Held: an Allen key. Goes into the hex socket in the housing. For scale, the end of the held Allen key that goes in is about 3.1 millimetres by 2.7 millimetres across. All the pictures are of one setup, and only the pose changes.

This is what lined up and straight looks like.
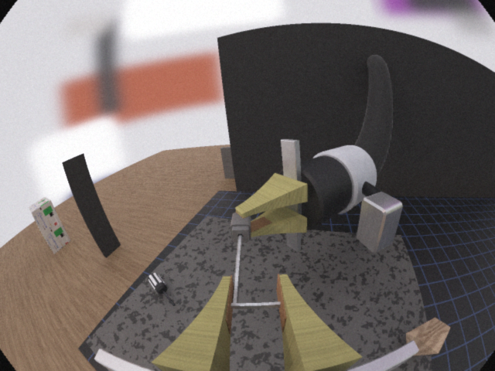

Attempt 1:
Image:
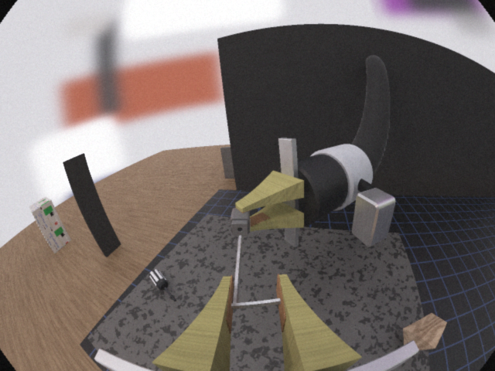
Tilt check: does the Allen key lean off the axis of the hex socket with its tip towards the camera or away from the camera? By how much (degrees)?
0 degrees

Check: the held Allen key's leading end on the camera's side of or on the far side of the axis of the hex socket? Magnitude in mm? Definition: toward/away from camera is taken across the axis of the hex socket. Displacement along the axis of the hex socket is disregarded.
far side, 0.4 mm
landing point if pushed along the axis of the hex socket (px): (241, 230)
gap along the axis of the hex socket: 8.6 mm
